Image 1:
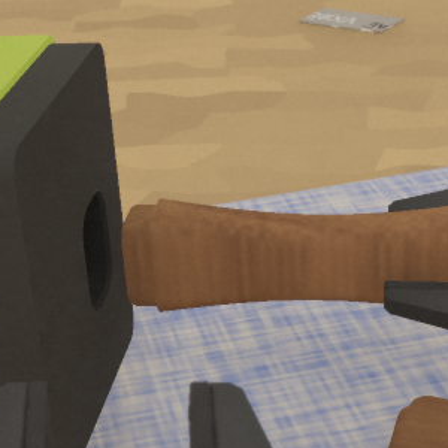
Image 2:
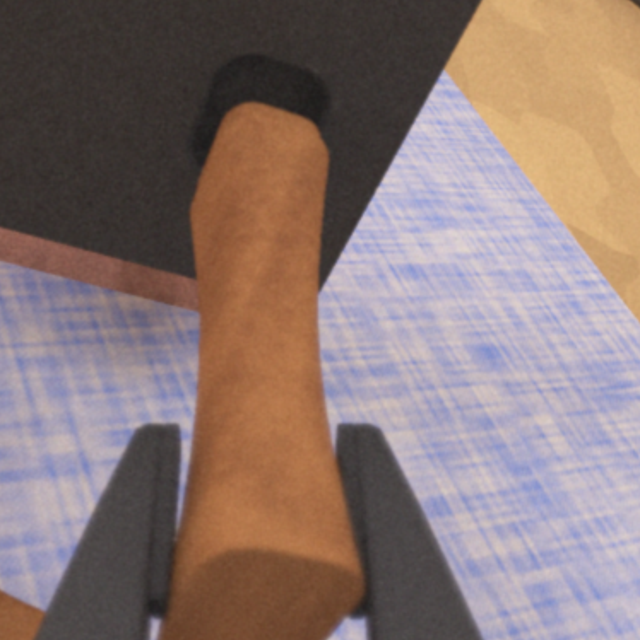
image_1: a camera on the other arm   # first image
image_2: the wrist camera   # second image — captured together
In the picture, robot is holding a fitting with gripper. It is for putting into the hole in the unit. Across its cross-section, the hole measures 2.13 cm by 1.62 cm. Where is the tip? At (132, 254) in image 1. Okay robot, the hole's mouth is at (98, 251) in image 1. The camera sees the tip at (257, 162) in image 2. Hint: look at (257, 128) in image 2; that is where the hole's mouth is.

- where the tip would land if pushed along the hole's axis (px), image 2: (257, 134)
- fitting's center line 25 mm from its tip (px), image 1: (256, 256)
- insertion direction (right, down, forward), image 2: [0.00, -0.70, 0.71]
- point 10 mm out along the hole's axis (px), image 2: (257, 169)
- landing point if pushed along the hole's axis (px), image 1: (99, 254)
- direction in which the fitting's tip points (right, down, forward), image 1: [-0.97, -0.02, 0.25]
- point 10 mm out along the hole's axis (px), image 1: (146, 251)
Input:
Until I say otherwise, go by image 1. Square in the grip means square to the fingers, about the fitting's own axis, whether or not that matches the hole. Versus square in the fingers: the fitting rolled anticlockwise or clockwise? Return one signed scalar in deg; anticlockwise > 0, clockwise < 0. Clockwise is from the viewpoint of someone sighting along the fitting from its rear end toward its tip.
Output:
-20
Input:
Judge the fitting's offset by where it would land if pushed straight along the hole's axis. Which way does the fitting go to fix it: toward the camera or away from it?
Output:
Toward the camera, 0.8 mm.
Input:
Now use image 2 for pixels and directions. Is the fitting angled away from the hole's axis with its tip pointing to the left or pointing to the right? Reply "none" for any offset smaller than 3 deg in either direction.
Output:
none
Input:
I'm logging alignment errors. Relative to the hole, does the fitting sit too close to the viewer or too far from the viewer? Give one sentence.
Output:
It sits too far from the viewer.
